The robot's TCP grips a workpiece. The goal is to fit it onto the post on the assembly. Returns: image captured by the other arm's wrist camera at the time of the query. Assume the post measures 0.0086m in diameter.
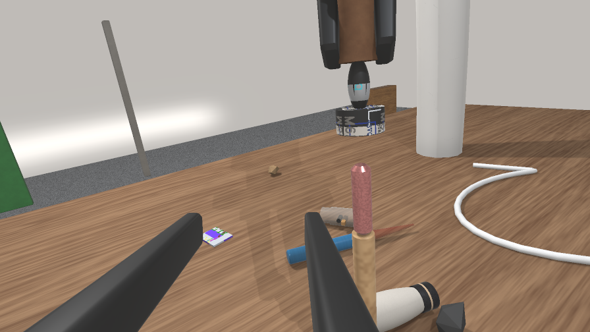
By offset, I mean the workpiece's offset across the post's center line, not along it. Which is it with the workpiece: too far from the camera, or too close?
Too far from the camera, 7.0 mm.

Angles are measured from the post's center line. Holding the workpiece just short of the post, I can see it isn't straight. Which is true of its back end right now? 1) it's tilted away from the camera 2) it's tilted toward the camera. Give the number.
1

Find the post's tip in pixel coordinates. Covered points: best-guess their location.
(360, 164)

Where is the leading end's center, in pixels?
(360, 132)

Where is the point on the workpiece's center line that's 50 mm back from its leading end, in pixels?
(355, 6)

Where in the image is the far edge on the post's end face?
(360, 162)

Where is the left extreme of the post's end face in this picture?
(354, 164)

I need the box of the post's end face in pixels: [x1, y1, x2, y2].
[354, 162, 366, 166]

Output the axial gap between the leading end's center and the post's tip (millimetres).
12.5 mm

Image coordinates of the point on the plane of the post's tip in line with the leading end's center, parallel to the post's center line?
(361, 159)

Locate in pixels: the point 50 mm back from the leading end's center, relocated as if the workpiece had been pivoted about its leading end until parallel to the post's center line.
(355, 5)

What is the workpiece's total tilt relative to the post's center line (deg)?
3.7°
